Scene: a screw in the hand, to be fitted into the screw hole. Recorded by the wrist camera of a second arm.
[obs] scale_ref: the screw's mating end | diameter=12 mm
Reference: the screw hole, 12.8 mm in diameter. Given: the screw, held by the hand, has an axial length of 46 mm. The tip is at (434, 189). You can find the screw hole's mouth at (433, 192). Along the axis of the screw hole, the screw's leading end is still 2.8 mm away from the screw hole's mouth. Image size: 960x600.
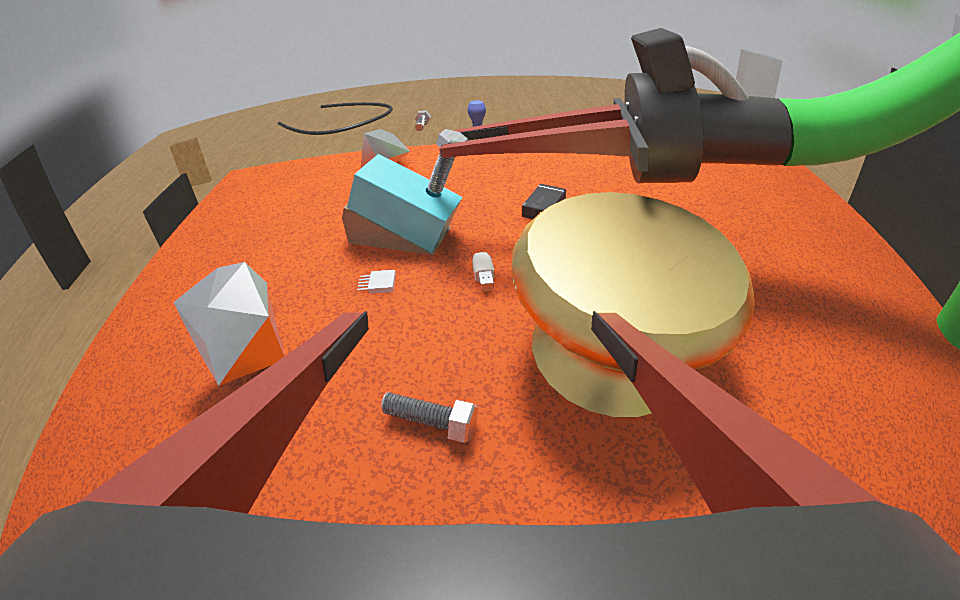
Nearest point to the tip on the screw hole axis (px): (434, 189)
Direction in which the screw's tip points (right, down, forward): [-0.36, 0.64, 0.68]
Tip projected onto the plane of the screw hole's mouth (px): (433, 191)
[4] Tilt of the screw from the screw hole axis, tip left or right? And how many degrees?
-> 2° right
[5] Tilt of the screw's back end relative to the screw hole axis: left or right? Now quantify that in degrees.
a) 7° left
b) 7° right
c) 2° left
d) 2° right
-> c
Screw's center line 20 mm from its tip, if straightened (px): (443, 168)
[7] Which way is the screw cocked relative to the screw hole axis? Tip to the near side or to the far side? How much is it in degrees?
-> 4° to the near side
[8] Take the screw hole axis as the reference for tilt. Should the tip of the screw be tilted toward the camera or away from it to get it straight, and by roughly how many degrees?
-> Away from the camera, 4°
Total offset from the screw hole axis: 0 mm
